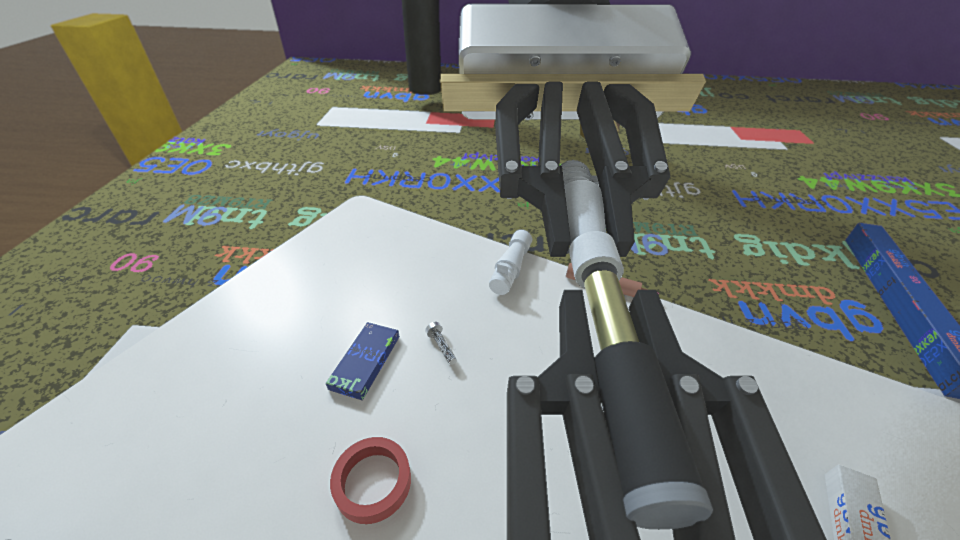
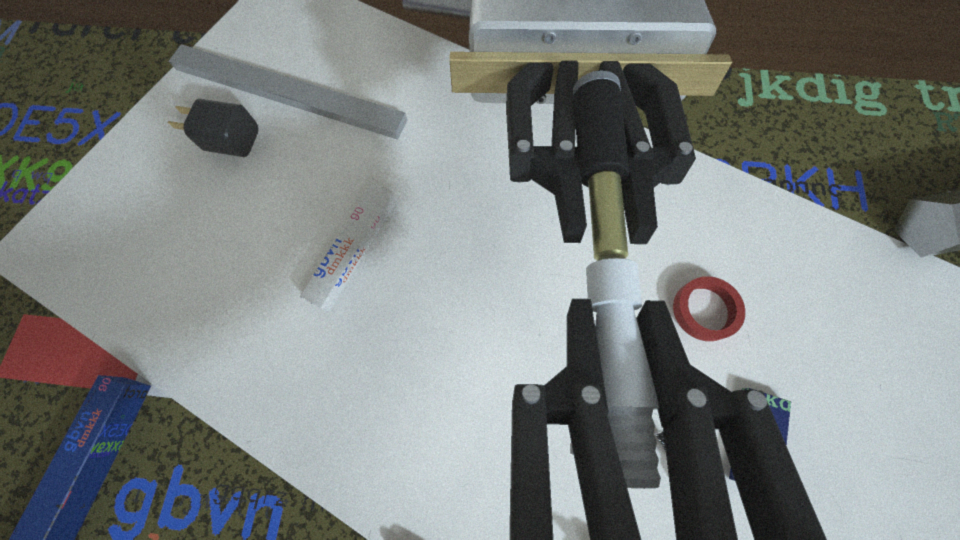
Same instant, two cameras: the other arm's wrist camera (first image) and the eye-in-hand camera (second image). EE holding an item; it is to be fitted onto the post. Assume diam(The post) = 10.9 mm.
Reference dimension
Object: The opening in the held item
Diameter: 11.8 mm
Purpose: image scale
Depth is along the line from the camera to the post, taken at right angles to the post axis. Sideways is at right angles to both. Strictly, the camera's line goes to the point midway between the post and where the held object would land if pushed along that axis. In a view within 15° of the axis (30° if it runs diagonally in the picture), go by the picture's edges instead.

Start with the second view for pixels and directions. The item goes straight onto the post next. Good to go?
Yes. It's lined up and straight, so push it straight on.
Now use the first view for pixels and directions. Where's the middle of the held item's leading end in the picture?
(599, 274)
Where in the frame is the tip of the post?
(600, 280)
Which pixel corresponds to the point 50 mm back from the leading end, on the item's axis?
(575, 192)
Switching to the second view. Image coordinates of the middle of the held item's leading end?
(611, 267)
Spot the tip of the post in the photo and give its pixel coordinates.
(611, 259)
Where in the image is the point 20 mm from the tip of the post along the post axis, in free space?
(616, 319)
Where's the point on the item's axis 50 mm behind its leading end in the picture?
(625, 432)
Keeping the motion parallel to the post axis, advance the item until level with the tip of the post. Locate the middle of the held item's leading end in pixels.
(610, 259)
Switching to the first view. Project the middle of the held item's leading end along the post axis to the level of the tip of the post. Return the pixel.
(601, 280)
